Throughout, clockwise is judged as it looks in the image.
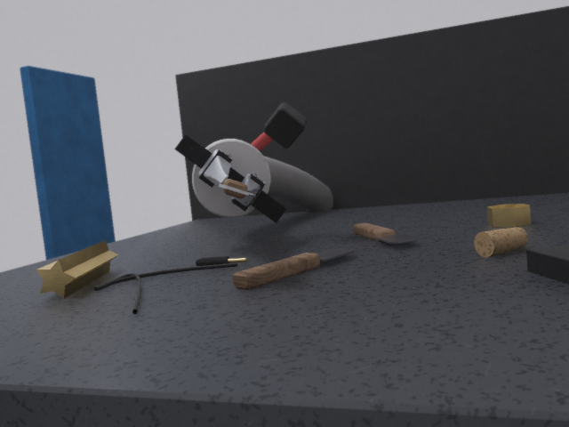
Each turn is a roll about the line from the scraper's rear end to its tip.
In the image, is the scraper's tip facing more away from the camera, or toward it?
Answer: Toward

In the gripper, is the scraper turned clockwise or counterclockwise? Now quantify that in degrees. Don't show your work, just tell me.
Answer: Counterclockwise, 19 degrees

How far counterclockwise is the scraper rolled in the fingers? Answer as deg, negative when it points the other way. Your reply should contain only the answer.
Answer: 19
